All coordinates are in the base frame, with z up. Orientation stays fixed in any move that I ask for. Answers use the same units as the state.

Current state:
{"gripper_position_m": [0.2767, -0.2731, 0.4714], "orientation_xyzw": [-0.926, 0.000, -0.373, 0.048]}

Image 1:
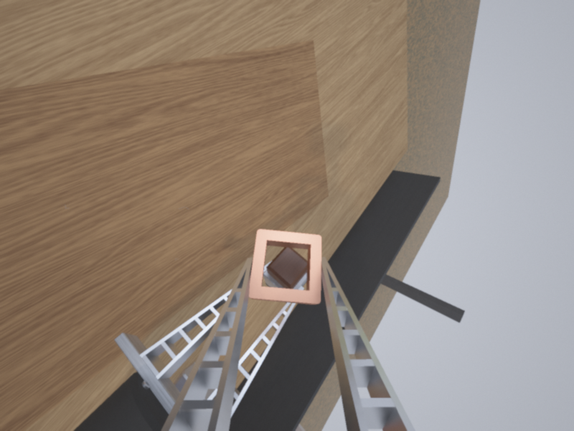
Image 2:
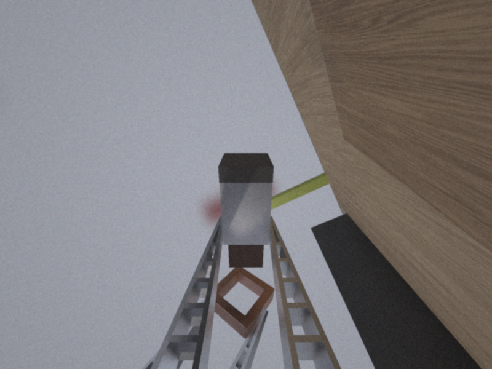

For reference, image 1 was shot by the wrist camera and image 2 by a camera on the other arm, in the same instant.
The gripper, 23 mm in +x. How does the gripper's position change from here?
[0.0230, 0.0000, 0.0000]
